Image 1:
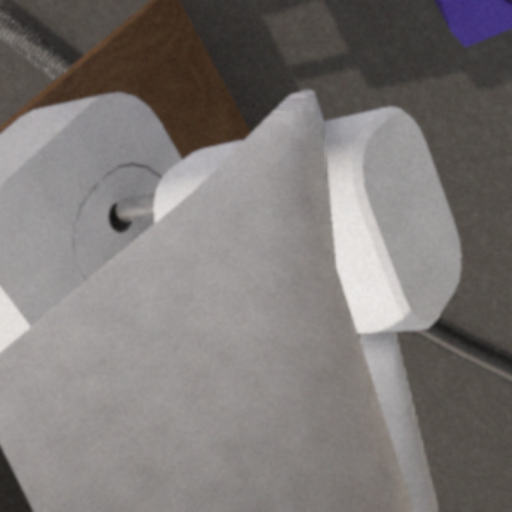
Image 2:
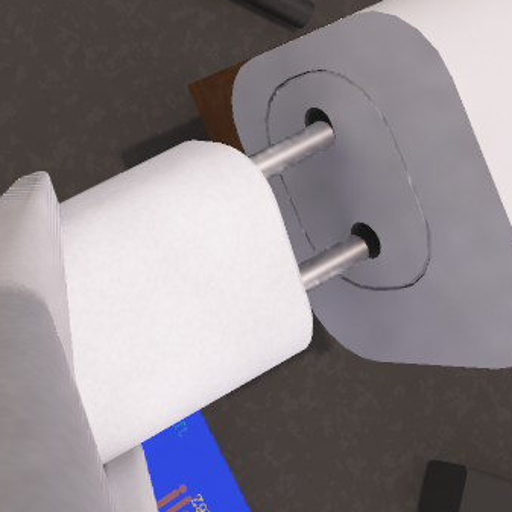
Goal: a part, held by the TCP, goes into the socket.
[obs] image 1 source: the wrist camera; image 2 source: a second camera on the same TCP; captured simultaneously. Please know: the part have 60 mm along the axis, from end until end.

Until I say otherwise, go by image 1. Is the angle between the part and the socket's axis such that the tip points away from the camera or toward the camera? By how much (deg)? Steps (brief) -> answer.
If it were straight, the part would be seen about 42° from end-on
It's seen about 45° from end-on
Its rear end leans 45 - 42 = 3° away from the camera, so its tip points toward the camera
Final answer: Toward, 3°

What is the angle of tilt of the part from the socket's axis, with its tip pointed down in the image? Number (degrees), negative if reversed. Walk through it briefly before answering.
Tip at [142, 253]
50 mm back along its center line: [359, 223]
If it were straight, that would be at [355, 243]
The difference has a component of 20.3 px up in the image
At about 6.23 px/mm, that's 20.3 / 6.23 = 3.3 mm
Its rear end leans asin(3.3 / 50) = 4° that way, so its tip points down in the image
Final answer: 4

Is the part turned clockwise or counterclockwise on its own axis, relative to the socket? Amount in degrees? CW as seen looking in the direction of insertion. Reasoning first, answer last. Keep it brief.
Across its tip, its midline runs from [118, 200] to [165, 304]
Matched to the socket, that would run from [111, 207] to [172, 296]
So it's rolled about 12° clockwise
Final answer: Clockwise, 12°
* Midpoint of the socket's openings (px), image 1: [144, 254]
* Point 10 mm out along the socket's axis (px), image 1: [180, 253]
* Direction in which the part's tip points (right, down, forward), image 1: [-0.79, 0.16, 0.59]
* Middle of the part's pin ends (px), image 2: [344, 190]
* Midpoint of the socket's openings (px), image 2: [342, 183]
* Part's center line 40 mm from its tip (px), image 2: [123, 308]
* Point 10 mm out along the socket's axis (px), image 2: [291, 209]
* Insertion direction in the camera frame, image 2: [0.86, -0.40, 0.31]
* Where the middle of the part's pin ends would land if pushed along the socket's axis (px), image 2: [347, 188]
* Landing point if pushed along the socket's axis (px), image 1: [140, 253]

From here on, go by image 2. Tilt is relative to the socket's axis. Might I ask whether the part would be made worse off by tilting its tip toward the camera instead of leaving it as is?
Yes

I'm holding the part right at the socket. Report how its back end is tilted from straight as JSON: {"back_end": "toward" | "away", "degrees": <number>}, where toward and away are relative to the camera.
{"back_end": "away", "degrees": 4}

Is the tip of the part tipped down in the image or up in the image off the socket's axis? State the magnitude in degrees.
Up, 1°

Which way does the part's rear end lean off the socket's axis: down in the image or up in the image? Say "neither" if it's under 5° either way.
neither

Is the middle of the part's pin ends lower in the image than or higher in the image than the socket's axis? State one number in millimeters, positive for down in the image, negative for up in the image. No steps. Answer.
1.1

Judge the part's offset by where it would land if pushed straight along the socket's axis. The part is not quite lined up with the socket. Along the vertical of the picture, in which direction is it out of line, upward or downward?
Downward
